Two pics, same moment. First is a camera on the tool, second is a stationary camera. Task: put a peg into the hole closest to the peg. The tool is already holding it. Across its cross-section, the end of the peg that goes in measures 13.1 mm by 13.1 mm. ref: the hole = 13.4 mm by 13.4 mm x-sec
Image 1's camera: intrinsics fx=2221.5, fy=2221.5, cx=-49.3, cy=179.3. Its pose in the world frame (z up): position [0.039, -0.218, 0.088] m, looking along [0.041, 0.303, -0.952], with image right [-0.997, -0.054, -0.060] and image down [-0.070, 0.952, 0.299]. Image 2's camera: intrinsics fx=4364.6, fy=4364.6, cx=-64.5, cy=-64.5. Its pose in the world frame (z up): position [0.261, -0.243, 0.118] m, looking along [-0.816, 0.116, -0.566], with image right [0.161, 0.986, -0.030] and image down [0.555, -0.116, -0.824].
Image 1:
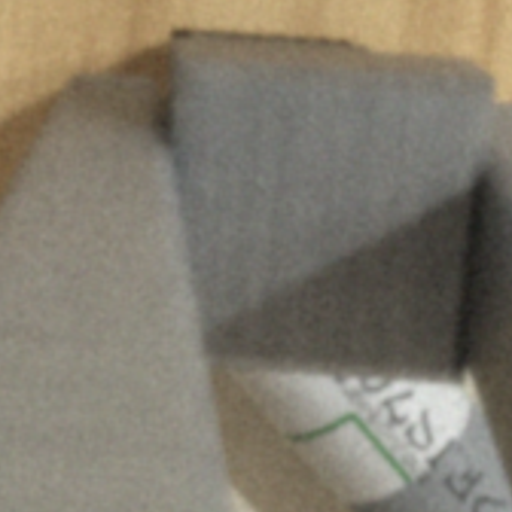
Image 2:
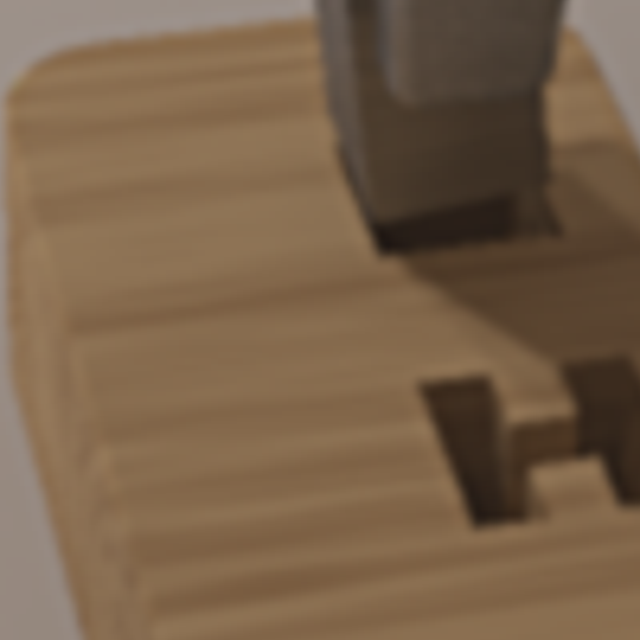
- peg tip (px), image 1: (270, 126)
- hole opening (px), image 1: (253, 120)
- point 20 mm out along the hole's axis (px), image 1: (273, 202)
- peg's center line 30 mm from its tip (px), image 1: (313, 206)
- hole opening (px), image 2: (446, 189)
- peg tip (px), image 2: (438, 148)
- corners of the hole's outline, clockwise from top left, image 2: (332, 144), (513, 122), (564, 234), (378, 258)
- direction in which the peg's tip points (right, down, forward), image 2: [0.15, 0.80, 0.57]
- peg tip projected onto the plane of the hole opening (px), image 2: (437, 181)
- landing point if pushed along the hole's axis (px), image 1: (267, 116)
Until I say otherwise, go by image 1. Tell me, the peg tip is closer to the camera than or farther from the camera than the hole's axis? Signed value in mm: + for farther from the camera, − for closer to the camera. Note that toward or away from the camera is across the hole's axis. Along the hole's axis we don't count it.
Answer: -0.1
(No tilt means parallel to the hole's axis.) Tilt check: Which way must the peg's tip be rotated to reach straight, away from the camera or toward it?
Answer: The tip must be rotated 6° toward the camera.
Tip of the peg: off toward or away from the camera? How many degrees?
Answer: Away, 6°
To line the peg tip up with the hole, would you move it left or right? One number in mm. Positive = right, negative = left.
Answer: -1.1
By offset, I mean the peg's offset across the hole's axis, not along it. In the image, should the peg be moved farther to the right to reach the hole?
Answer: No
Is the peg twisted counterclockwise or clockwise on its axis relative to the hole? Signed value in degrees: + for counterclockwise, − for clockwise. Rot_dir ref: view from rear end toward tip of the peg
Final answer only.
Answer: 0
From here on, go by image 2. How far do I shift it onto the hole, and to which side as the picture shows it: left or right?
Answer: 0.7 mm to the right
